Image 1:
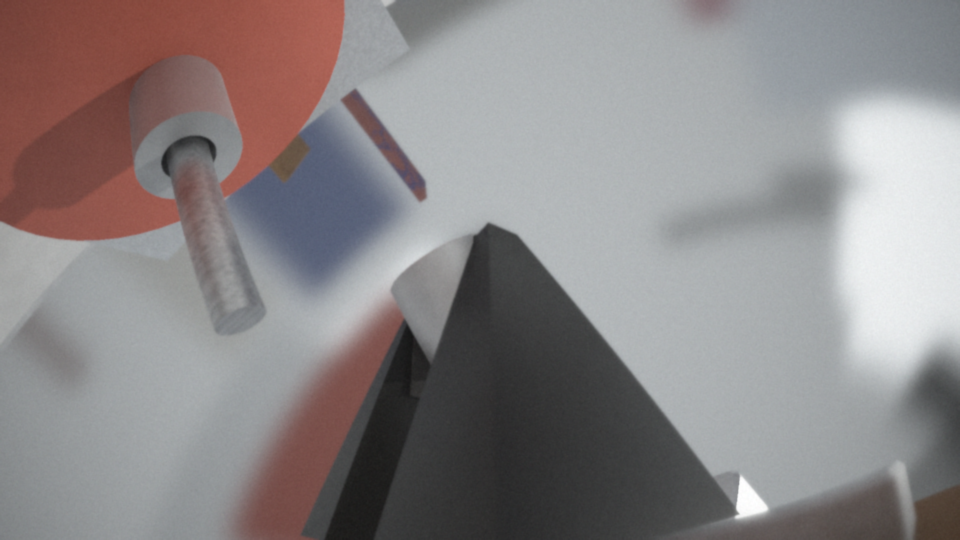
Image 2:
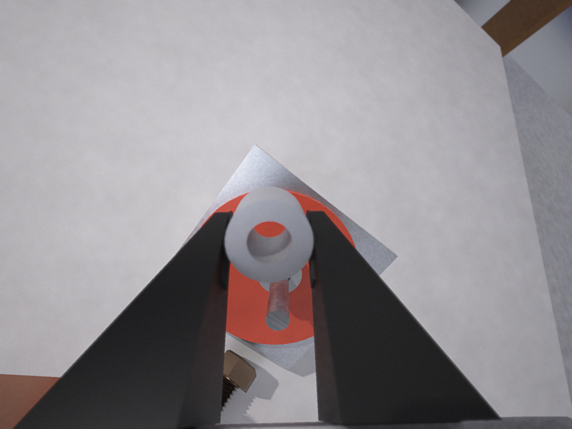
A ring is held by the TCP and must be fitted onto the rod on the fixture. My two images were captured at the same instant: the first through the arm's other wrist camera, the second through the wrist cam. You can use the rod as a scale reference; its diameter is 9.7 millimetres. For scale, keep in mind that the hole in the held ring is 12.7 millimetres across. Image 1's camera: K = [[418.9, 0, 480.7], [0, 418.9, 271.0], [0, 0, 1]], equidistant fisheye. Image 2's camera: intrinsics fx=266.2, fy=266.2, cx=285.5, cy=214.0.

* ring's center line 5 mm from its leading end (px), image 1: (452, 283)
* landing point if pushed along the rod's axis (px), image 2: (270, 219)
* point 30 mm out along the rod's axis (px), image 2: (274, 386)
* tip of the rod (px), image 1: (240, 321)
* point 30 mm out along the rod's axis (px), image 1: (323, 487)
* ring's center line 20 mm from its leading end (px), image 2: (269, 240)
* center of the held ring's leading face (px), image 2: (269, 220)
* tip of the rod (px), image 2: (277, 320)

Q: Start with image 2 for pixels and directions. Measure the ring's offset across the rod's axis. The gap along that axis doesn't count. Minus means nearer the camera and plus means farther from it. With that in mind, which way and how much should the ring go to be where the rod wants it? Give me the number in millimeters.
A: +43.2 mm

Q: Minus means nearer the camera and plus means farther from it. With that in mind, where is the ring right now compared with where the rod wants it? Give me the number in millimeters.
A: -43.2 mm
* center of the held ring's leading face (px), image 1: (440, 264)

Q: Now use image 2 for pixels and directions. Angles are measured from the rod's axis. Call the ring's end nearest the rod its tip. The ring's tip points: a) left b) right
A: a

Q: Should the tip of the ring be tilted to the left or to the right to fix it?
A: The tip should be tilted to the right.
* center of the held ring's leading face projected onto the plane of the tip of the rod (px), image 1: (436, 256)
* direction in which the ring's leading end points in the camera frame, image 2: [-0.06, -0.27, 0.96]

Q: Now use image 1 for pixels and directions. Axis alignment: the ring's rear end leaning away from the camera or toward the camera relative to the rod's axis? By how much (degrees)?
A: away, 3°
